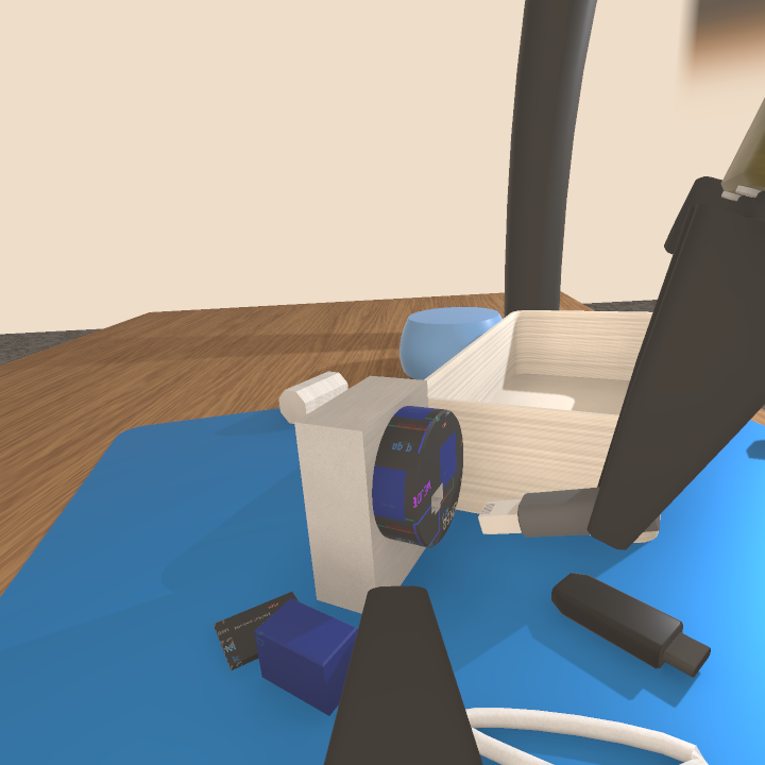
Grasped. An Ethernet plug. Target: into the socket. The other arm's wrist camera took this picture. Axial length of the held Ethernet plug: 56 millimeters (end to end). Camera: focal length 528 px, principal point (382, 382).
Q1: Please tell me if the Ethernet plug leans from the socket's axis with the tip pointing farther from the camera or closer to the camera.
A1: farther
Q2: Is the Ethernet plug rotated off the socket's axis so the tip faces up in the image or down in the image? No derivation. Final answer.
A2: down
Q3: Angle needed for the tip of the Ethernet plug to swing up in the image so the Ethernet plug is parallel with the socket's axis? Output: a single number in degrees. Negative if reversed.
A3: 14
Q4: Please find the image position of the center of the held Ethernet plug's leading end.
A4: (484, 517)
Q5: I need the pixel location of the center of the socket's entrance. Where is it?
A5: (437, 497)
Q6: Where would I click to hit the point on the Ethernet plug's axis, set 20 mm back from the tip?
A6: (539, 514)
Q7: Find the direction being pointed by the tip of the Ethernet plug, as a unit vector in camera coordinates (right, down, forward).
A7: [-0.84, 0.19, 0.50]
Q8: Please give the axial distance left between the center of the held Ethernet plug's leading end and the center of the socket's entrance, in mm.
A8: 18.9
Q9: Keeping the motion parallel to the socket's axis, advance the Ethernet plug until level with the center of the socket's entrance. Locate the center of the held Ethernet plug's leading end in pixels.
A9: (436, 507)
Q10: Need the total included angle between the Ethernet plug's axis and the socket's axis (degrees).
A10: 16
